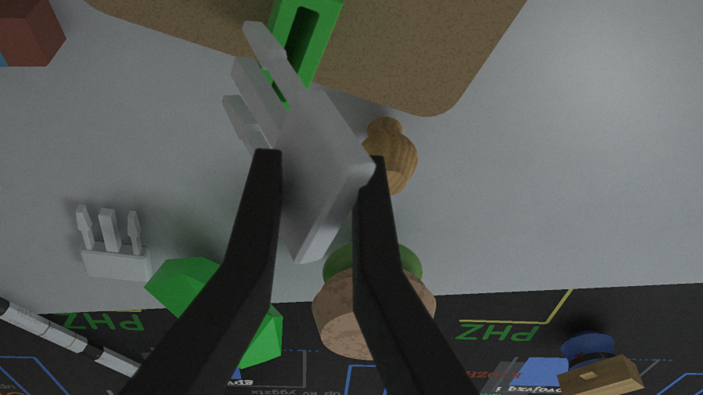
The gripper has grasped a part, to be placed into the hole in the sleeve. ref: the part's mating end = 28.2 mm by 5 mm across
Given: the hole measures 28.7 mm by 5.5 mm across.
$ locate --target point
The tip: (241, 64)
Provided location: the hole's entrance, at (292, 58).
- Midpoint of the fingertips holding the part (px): (318, 178)
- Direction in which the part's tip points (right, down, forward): [-0.47, -0.75, 0.47]
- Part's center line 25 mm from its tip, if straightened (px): (225, 127)
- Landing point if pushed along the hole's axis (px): (242, 60)

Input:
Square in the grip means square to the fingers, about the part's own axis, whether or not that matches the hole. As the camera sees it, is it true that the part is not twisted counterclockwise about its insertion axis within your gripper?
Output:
Yes

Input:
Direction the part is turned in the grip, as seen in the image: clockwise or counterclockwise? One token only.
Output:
clockwise

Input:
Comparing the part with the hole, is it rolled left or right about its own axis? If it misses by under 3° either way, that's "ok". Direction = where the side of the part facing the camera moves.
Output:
ok

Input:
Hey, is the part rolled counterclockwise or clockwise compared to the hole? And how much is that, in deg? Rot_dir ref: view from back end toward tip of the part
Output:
1° clockwise

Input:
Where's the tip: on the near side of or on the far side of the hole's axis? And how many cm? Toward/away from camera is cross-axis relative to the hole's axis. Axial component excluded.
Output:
0.44 cm to the far side

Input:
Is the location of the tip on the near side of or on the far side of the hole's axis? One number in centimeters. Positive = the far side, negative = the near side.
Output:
0.44

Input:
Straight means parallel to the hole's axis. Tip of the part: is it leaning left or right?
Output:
Left.

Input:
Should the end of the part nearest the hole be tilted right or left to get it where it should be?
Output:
right

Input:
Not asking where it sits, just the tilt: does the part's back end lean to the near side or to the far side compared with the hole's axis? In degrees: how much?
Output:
1° to the far side

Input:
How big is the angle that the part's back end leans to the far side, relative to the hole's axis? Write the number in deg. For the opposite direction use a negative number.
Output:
1
